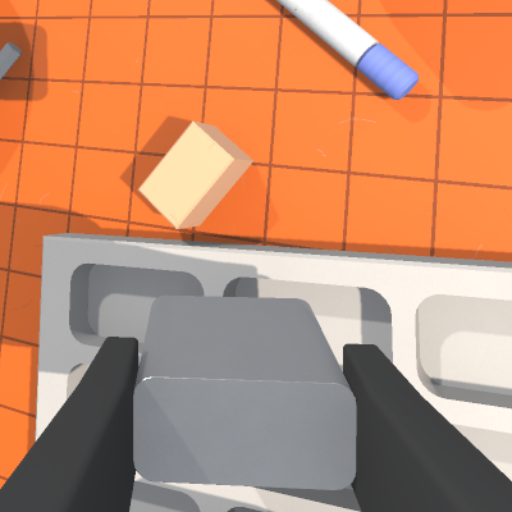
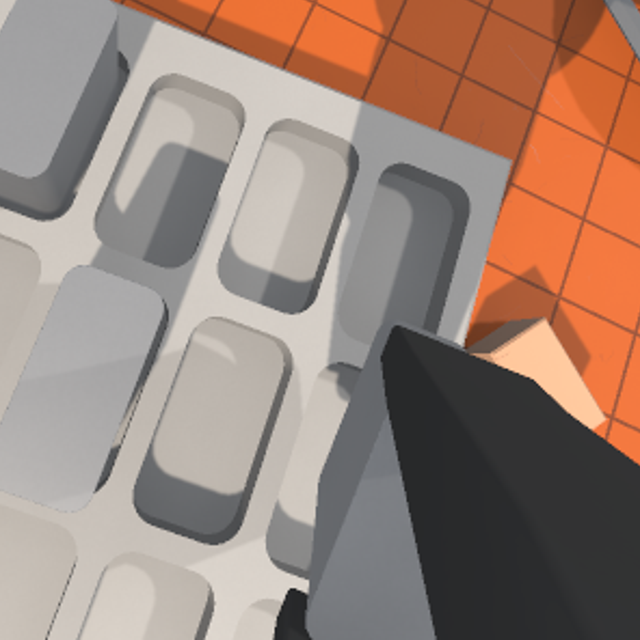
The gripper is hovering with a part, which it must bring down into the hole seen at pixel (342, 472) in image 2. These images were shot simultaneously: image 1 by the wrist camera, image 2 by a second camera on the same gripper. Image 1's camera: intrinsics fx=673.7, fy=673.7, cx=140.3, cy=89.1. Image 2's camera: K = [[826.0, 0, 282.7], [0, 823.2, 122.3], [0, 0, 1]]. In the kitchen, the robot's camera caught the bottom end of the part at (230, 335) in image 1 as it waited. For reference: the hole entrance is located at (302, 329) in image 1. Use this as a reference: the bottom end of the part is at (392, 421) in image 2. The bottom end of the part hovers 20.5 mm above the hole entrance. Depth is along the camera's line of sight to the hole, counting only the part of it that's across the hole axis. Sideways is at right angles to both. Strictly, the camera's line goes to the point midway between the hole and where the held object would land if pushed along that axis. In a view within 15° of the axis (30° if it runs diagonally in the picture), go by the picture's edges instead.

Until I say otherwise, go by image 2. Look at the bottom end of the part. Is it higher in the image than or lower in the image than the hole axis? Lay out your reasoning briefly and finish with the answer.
Leading end at (392, 421), hole at (342, 472)
Gap along the axis ≈ 20.5 mm
Pushed straight in, it lands at (364, 415)
Its miss has a component of 61.2 px up in the image
Scale that way ≈ 4.82 px/mm
Offset = 61.2 / 4.82 = 12.7 mm
Final answer: Higher
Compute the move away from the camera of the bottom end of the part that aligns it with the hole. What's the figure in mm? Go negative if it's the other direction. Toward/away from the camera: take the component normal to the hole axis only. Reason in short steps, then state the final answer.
Image 2: leading end at (392, 421), hole at (342, 472)
Image 1: leading end at (230, 335), hole at (302, 329)
Let g be the gap along the axis, d the offset away from image 2's camera, and s the offset downward in image 2
s ≈ -12.7 mm
In image 2 it looks 5.1 mm out along the axis: 0.27 g + 0.95 d + 0.11 s = 5.1
In image 1 it looks 14.4 mm out along the axis: 0.3 g - 0.65 d - 0.7 s = 14.4
Solving: g = 20.5 mm, d = 1.0 mm
Final answer: -1.0
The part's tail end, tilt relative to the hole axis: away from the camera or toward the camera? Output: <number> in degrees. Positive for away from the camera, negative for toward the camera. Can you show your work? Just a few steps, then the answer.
Leading end at (392, 421)
30 mm back along its center line: (401, 492)
If it were straight, that would be at (449, 434)
The difference has a component of 26.5 px toward the camera
At about 5.99 px/mm, that's 26.5 / 5.99 = 4.4 mm
Its tail end leans asin(4.4 / 30) = 8° that way, so its leading end points away from the camera
Final answer: -8
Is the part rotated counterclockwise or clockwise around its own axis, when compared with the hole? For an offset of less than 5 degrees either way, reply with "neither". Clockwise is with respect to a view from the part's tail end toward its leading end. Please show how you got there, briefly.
Across its leading end, its midline runs from (348, 403) to (437, 440)
Matched to the hole, that would run from (348, 404) to (438, 439)
So it's rolled about 1° clockwise
Final answer: neither
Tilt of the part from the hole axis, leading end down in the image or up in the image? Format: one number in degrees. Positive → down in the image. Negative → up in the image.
-21
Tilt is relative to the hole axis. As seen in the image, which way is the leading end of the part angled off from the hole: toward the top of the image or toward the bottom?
top
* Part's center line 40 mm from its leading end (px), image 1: (241, 418)
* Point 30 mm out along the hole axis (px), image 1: (271, 355)
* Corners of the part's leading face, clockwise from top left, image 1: (150, 294), (312, 298), (312, 376), (150, 371)
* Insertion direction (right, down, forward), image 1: [0.44, 0.12, 0.89]
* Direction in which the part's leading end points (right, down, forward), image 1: [0.08, -0.02, 1.00]
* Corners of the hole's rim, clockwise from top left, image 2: (323, 354), (421, 390), (364, 599), (257, 562)
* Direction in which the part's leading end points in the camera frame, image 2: [0.08, -0.02, 1.00]
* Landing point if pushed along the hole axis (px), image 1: (255, 320)
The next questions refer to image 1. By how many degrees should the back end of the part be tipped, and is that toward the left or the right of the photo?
21°, toward the left.
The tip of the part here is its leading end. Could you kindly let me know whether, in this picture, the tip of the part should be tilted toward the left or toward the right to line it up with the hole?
The tip should be tilted toward the right.
